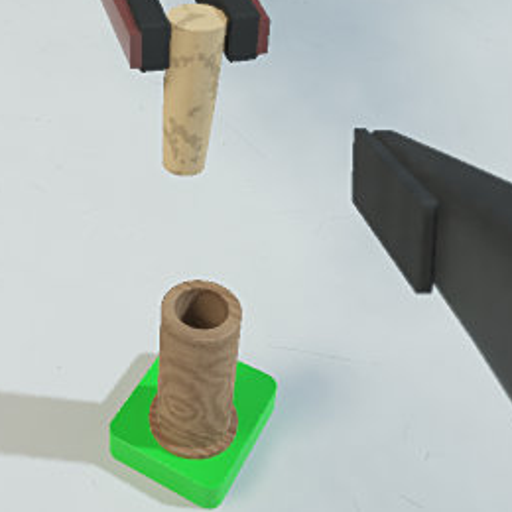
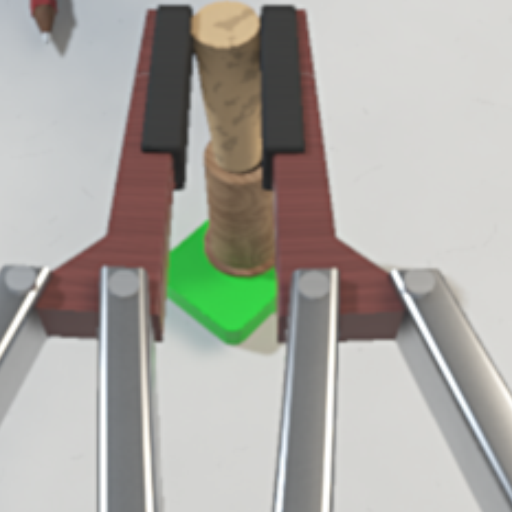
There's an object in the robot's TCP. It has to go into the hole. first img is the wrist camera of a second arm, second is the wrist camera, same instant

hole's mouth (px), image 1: (201, 308)
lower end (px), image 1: (183, 163)
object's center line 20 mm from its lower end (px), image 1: (189, 94)
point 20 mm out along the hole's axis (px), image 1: (206, 246)
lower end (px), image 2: (238, 154)
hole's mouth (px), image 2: (240, 154)
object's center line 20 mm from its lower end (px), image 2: (231, 93)
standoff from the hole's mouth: 27 mm
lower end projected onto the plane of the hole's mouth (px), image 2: (240, 223)
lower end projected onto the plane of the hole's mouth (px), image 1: (179, 245)
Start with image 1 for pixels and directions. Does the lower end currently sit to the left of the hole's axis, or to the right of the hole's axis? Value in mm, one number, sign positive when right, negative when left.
-7
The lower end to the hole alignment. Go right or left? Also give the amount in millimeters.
7 mm right
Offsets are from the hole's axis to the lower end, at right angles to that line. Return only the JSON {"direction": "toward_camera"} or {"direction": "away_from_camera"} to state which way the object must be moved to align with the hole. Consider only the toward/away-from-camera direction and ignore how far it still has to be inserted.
{"direction": "toward_camera"}
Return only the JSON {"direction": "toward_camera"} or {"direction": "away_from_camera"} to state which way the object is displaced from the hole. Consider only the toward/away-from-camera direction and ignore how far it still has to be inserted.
{"direction": "away_from_camera"}
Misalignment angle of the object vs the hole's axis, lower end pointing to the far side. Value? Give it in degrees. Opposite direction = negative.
-1.4
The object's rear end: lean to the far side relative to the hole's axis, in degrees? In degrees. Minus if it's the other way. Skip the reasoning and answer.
+1.4
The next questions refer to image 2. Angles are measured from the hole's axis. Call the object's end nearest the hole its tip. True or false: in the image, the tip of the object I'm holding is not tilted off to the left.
True
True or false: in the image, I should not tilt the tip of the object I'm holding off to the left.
False
